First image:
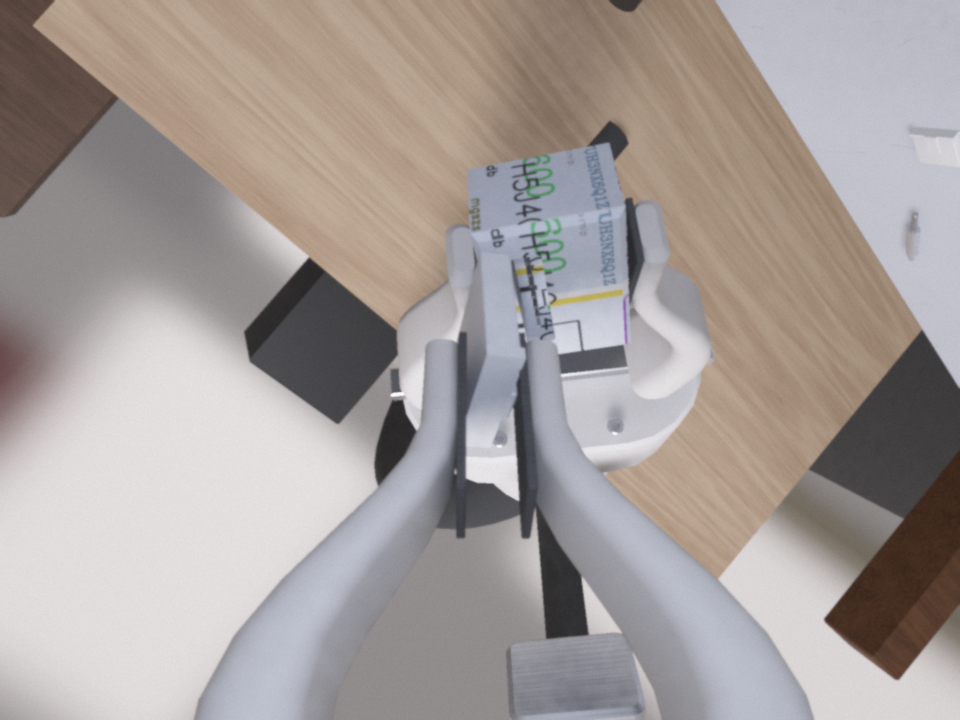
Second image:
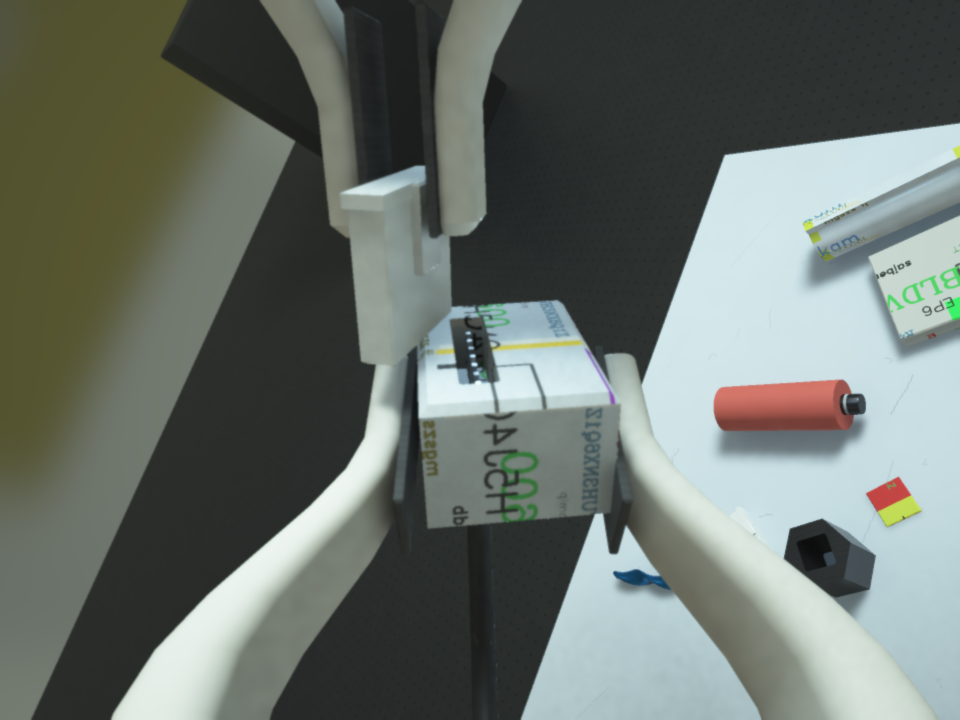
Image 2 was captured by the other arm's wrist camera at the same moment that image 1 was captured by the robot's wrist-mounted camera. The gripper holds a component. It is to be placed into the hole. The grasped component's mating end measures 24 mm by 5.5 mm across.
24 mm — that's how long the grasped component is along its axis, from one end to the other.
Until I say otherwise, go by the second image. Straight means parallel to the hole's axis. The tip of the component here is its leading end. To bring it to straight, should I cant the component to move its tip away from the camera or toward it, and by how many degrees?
Tip away from the camera, 2°

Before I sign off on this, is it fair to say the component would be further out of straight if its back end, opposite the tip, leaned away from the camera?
Yes

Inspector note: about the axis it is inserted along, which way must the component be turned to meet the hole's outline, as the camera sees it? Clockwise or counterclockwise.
counterclockwise

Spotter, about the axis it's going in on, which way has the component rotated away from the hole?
Clockwise

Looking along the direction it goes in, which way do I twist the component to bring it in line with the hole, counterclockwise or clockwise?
Twist it 23° counterclockwise.

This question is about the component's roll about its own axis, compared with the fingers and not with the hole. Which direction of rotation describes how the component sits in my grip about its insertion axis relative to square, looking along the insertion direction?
Clockwise

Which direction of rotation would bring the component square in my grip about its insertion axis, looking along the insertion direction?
Counterclockwise

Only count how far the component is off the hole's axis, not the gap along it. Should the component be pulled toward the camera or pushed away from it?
pulled

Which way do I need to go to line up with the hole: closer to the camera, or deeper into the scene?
Closer to the camera.

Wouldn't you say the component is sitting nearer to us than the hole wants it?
No

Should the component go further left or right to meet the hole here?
right
